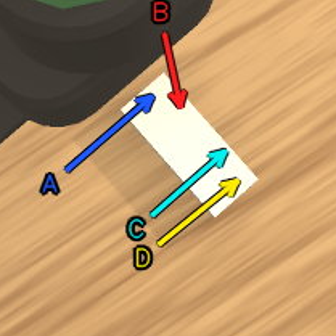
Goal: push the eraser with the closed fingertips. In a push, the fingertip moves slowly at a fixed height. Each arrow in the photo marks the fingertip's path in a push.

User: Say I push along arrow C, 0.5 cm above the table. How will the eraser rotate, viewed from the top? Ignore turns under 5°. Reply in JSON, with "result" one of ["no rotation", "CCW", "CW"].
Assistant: {"result": "CCW"}
